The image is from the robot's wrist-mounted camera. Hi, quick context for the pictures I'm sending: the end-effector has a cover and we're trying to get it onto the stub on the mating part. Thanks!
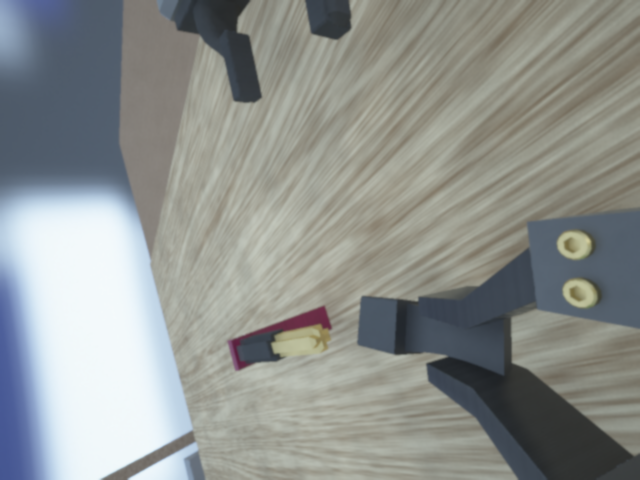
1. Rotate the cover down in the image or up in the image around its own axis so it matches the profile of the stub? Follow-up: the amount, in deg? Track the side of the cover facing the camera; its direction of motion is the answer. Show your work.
Across its leading end, its midline runs from (372,345) to (375,297)
Matched to the stub, that would run from (377,343) to (370,297)
So it's rolled about 19° up in the image
Answer: down, 19°

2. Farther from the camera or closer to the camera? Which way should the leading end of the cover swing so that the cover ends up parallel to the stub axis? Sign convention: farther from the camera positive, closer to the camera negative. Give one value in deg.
4

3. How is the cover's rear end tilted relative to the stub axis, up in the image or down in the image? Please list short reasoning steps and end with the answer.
Leading end at (374,320)
30 mm back along its center line: (442,332)
If it were straight, that would be at (435,309)
The difference has a component of 24.2 px down in the image
At about 3.09 px/mm, that's 24.2 / 3.09 = 7.8 mm
Its rear end leans asin(7.8 / 30) = 15° that way, so its leading end points up in the image
Answer: down

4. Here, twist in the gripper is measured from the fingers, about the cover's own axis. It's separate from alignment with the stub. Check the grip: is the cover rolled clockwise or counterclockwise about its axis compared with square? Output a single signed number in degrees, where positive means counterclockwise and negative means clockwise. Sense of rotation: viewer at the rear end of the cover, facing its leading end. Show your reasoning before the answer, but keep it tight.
Across its leading end, its midline runs from (372,345) to (375,297)
Square in the fingers, that would run from (376,343) to (371,297)
So it's rolled about 17° clockwise
Answer: -17

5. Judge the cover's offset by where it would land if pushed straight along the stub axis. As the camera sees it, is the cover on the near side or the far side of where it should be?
the far side

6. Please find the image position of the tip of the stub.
(322,338)

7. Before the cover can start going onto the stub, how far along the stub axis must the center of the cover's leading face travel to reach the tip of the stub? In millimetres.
30.1 mm

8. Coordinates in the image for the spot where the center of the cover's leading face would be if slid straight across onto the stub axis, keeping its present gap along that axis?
(365,331)

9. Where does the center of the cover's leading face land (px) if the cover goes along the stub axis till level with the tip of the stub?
(331,328)
